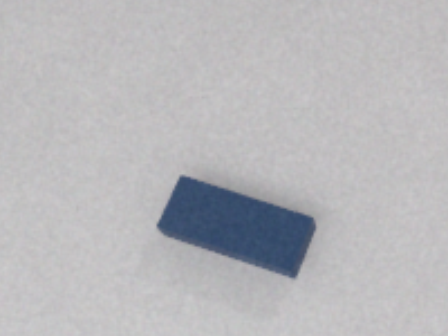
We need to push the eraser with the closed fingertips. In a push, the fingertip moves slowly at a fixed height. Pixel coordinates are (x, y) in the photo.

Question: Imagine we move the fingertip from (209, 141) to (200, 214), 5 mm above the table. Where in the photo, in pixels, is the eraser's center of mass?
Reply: (237, 226)

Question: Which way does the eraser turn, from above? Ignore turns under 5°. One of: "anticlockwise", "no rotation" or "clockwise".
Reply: anticlockwise
